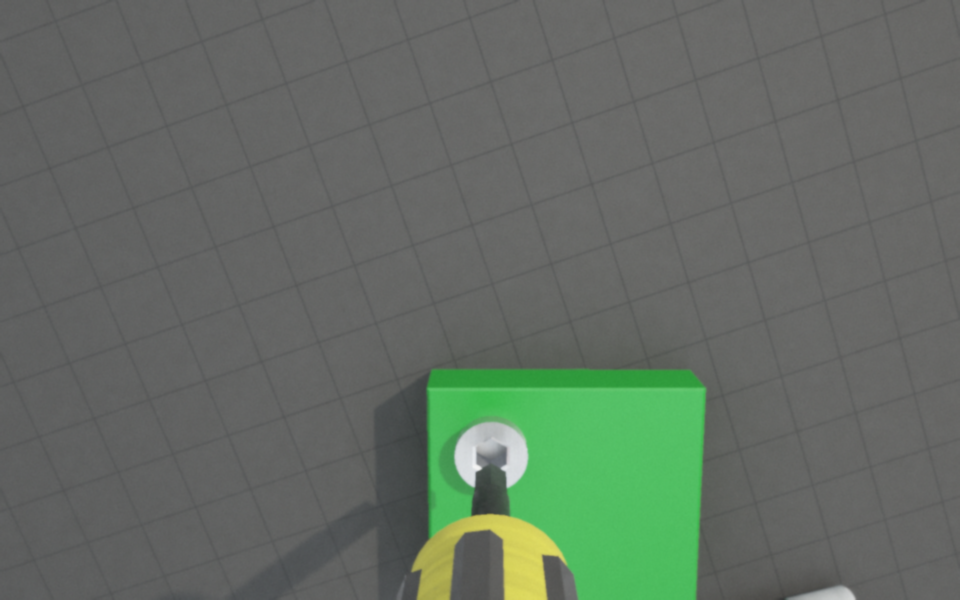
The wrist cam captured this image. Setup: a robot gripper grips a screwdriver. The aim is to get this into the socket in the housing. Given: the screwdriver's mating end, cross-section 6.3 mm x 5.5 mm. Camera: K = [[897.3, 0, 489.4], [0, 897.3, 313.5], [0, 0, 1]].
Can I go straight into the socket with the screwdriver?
Yes. It's lined up and straight, so guide it straight in.

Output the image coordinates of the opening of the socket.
(491, 456)

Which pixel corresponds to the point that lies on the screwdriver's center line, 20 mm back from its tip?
(490, 528)

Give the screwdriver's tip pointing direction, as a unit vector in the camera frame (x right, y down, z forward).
[0.00, -0.19, 0.98]

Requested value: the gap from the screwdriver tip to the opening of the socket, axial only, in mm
10.9

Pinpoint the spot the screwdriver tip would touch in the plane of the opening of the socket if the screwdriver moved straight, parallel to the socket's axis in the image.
(490, 457)
